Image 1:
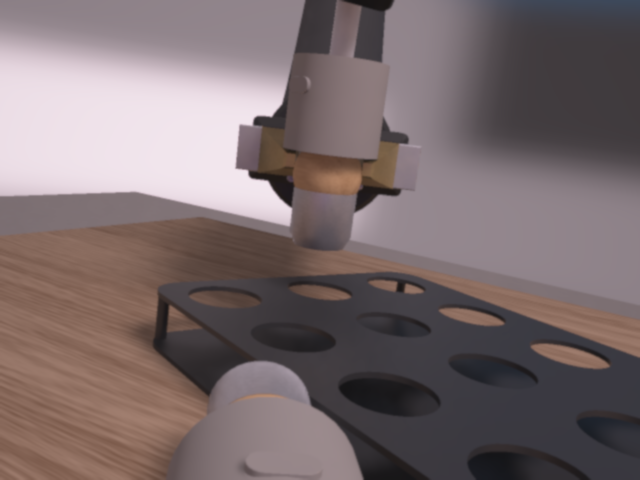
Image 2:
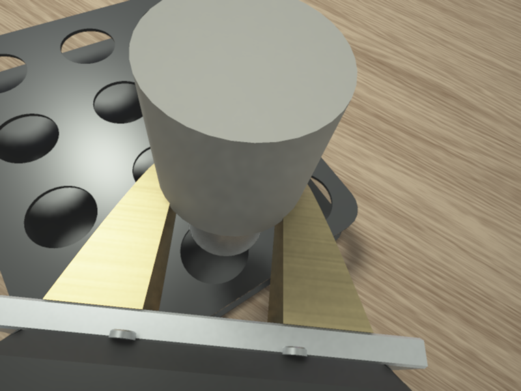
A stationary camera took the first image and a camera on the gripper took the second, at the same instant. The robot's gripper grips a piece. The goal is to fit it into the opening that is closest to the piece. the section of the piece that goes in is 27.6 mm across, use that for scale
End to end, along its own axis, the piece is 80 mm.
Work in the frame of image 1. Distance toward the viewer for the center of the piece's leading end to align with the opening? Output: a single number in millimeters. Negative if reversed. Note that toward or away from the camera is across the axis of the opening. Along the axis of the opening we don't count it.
-3
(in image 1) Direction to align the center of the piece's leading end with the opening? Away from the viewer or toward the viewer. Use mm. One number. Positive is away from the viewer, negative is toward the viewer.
3
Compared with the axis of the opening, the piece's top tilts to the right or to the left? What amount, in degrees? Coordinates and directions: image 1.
left, 1°
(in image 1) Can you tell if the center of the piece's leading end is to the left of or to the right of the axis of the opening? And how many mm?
left, 3 mm
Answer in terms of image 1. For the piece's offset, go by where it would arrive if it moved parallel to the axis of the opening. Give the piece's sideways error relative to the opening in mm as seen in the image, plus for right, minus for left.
-3 mm
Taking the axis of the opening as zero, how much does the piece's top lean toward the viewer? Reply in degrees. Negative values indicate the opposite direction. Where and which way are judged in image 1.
1
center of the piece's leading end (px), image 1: x=318, y=245
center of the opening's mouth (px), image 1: x=319, y=289
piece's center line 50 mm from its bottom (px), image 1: x=332, y=132
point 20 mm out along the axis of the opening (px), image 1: x=325, y=247
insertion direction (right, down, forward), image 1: [-0.13, 0.98, 0.18]
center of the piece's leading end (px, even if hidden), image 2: x=225, y=226
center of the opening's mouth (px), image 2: x=214, y=249
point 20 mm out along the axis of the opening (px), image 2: x=215, y=233
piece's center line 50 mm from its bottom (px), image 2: x=234, y=150
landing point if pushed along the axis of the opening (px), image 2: x=223, y=244
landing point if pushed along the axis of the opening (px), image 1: x=312, y=290
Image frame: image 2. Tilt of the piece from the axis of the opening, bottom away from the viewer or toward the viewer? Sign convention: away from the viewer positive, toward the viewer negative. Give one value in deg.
-1
